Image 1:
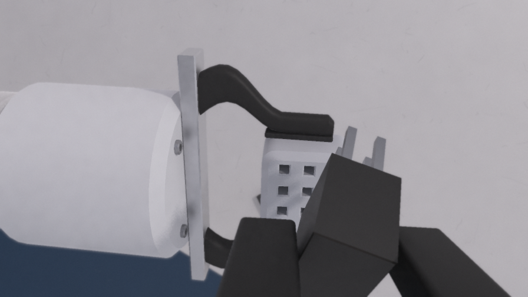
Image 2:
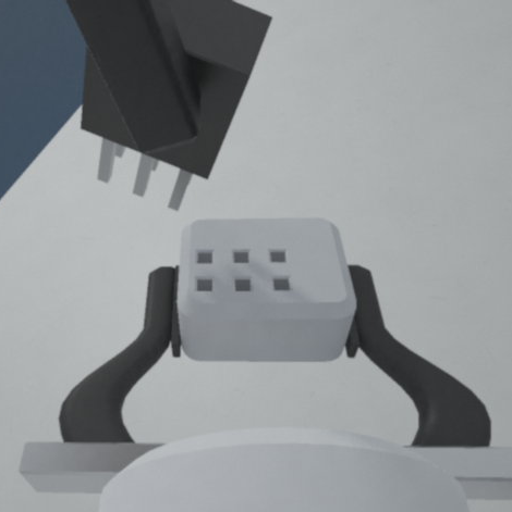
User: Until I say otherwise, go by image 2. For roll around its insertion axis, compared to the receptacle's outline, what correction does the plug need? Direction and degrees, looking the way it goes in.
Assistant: Counterclockwise 14°
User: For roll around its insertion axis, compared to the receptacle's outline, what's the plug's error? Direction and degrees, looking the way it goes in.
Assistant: Clockwise 14°
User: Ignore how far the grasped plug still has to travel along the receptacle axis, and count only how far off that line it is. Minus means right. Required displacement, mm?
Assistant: -19.6 mm
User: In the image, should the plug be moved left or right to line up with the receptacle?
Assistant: Right
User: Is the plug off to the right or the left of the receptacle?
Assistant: It's off to the left.
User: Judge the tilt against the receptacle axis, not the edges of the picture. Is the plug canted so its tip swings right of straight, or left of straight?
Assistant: Left
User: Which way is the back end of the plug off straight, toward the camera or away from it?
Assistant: Toward the camera, by 13°.
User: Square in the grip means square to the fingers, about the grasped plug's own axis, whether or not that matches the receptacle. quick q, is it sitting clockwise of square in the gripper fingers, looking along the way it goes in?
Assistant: yes
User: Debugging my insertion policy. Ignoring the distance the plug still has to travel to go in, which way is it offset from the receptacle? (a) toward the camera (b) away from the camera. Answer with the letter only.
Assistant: b
